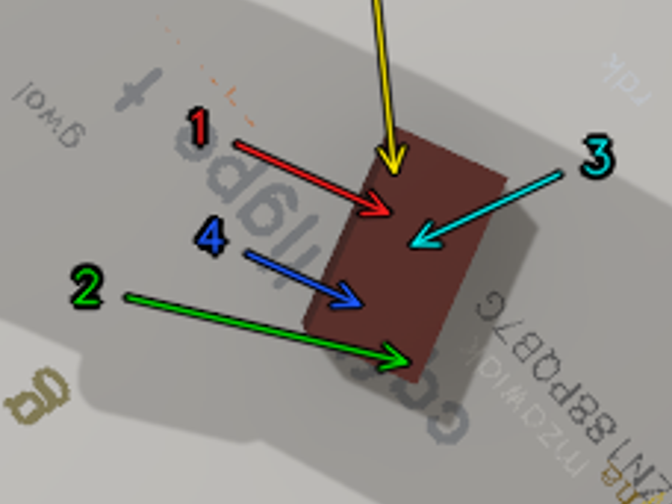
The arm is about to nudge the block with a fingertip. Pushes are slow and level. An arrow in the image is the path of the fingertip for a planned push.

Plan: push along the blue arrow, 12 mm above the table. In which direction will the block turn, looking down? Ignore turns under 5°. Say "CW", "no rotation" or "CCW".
CCW
